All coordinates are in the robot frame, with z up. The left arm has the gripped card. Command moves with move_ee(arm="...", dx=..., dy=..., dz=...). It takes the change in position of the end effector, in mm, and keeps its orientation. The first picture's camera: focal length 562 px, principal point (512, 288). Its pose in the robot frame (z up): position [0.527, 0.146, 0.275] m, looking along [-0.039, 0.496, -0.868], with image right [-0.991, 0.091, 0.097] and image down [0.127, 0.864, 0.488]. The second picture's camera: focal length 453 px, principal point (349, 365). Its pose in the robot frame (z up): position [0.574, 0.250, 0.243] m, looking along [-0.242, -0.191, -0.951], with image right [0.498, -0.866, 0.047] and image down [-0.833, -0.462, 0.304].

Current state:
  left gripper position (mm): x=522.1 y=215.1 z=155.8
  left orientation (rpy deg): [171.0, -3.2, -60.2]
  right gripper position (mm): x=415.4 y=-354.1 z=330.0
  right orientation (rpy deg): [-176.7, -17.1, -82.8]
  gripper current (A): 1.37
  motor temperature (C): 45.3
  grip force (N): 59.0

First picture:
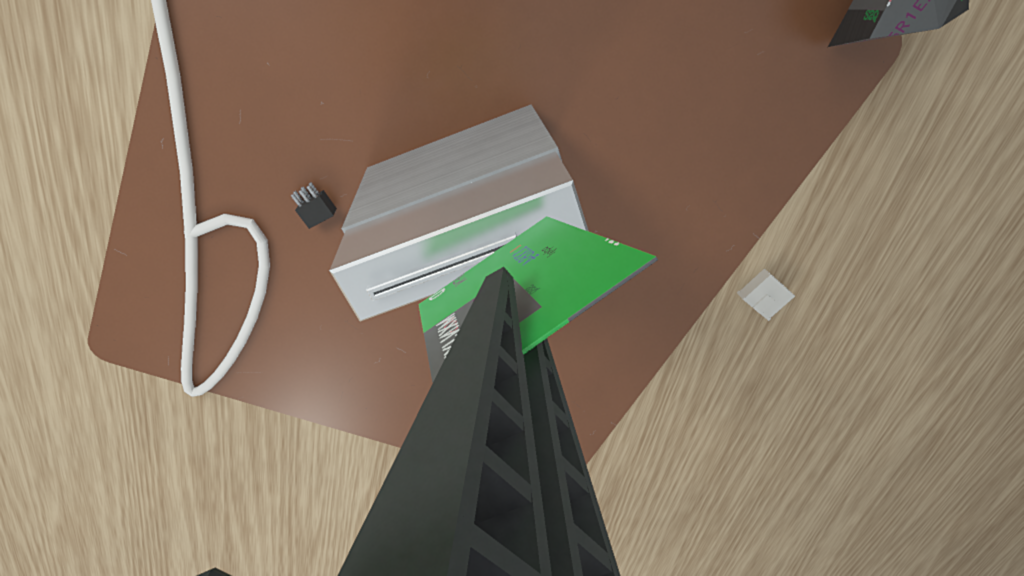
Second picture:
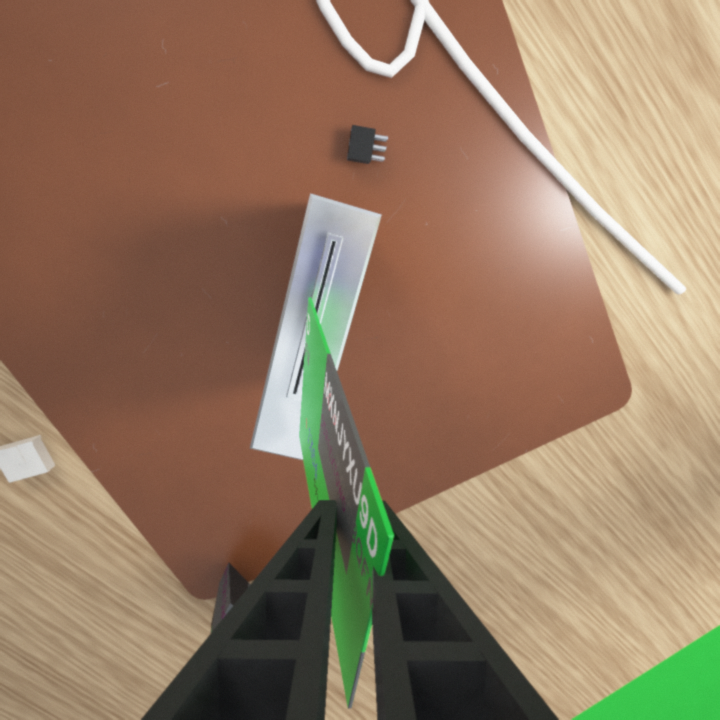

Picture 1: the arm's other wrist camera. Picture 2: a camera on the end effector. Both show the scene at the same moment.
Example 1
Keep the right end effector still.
move_ee(arm="right", dx=0.0, dy=0.0, dz=0.0)
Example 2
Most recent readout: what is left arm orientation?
[171.0, -3.2, -60.2]
